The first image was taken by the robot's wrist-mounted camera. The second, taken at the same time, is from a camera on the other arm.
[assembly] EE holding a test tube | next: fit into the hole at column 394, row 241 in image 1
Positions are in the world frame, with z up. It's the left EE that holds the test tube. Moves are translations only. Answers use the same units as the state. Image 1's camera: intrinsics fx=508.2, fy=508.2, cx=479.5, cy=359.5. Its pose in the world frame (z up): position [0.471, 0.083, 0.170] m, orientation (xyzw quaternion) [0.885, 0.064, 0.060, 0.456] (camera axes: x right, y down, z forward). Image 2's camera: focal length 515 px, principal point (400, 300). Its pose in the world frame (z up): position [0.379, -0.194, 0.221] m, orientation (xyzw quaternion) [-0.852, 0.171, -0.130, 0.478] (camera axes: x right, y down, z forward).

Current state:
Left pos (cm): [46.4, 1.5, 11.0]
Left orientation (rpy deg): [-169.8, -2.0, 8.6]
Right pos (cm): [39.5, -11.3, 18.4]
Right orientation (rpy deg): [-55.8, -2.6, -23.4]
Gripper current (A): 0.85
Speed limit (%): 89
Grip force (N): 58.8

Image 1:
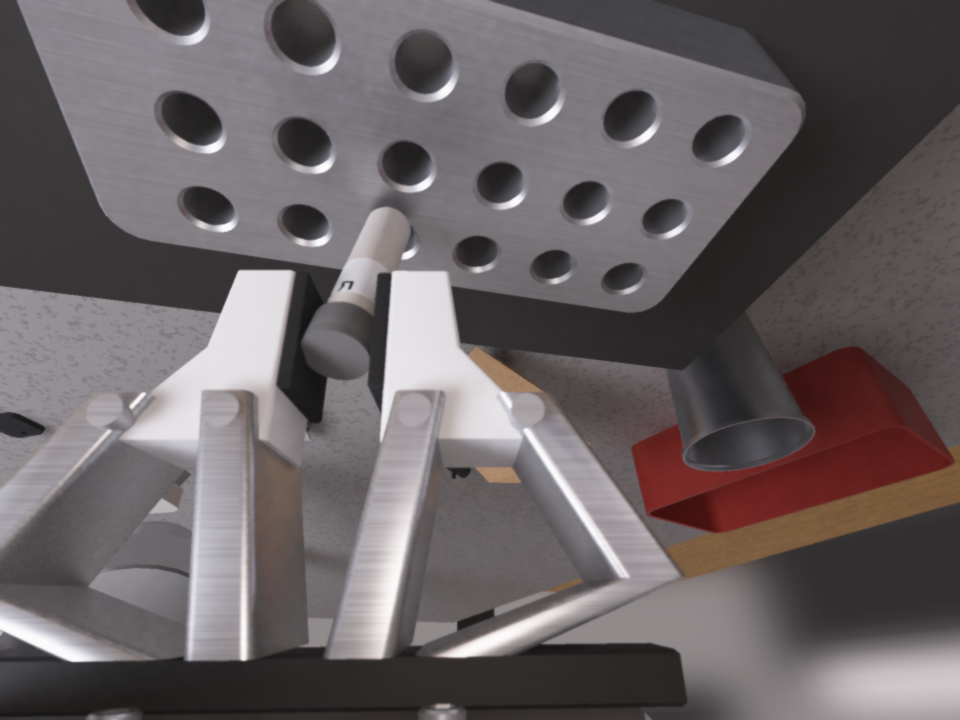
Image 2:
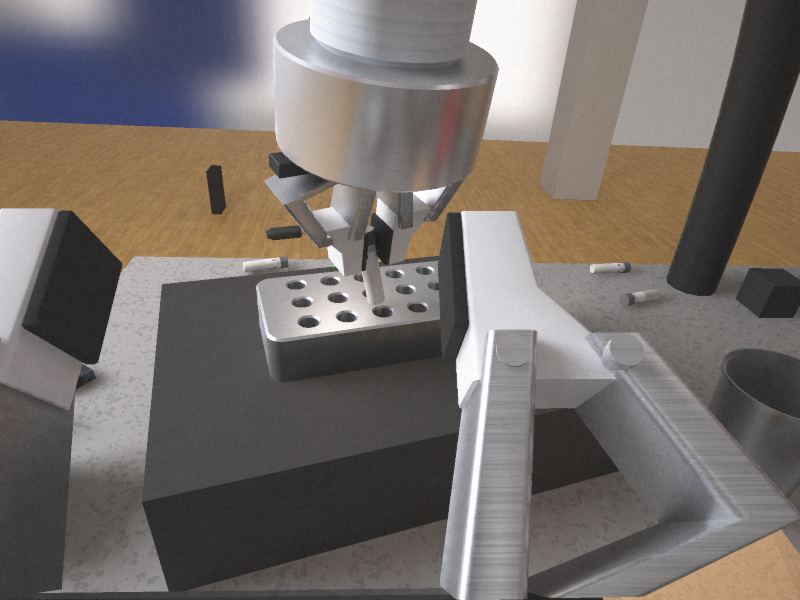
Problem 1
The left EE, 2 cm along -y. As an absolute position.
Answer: [46.4, -0.5, 11.0]

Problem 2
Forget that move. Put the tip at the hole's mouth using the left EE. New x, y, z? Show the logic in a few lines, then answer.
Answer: Now at [46.4, 1.5, 11.0]
Move by [0.1, -0.6, -0.3]
x: 46.4 + 0.1 = 46.5
y: 1.5 - 0.6 = 0.9
z: 11.0 - 0.3 = 10.7
Final answer: [46.5, 0.9, 10.7]

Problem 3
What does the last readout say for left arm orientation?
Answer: [-169.8, -2.0, 8.6]
